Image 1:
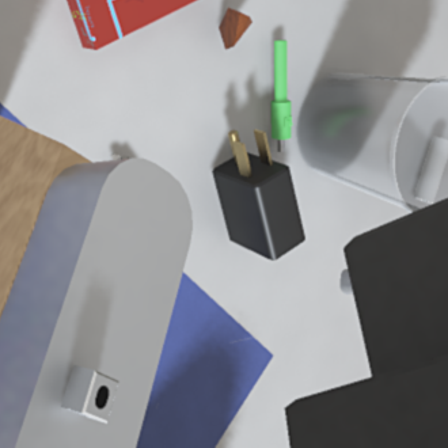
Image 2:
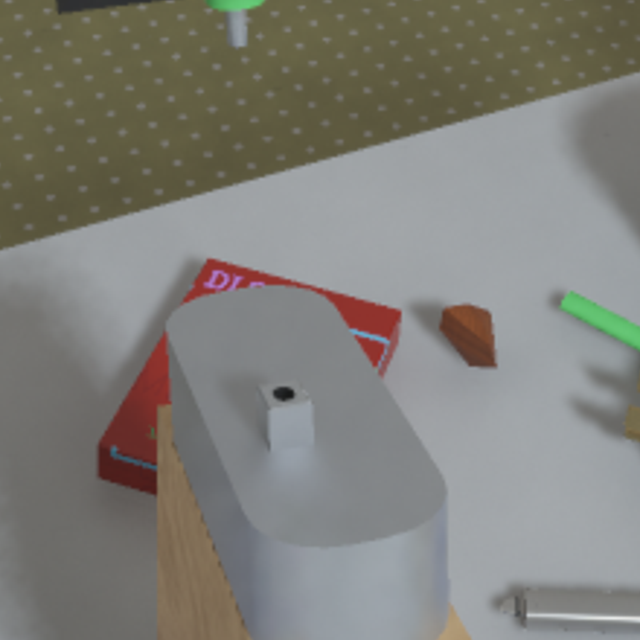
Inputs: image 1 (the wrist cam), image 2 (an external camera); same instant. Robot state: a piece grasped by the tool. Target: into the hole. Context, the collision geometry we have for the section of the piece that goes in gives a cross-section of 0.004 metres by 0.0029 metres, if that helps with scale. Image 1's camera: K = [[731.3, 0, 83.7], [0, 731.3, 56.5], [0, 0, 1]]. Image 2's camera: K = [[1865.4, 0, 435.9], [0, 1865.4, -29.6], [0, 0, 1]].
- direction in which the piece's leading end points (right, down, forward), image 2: [0.03, 0.96, 0.29]
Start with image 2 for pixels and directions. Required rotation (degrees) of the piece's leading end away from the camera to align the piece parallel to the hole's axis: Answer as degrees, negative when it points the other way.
0
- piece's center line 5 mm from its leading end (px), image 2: [235, 13]
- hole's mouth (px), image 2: [283, 393]
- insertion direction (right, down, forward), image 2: [0.02, 0.96, 0.28]
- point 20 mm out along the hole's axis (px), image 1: [174, 418]
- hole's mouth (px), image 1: [102, 397]
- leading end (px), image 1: [345, 281]
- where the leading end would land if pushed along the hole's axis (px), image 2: [250, 316]
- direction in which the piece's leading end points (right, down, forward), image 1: [-0.60, 0.18, 0.78]
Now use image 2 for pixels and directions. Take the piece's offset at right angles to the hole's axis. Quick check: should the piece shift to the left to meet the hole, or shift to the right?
It should shift to the right.
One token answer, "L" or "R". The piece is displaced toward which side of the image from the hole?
L
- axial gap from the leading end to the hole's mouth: 47.9 mm
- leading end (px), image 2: [237, 43]
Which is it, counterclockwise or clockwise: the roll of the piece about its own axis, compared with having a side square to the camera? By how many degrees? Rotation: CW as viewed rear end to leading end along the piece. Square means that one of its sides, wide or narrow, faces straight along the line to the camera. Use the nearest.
Can't tell exactly from this view: probably between 15° clockwise and 37° counterclockwise. I'd look again from closer, or from another side.
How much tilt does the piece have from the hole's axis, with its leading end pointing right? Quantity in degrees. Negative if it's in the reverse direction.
1
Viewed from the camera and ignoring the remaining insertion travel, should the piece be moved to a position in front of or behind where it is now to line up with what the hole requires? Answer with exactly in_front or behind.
in_front
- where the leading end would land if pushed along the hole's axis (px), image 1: [144, 267]
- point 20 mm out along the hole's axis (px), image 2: [278, 274]
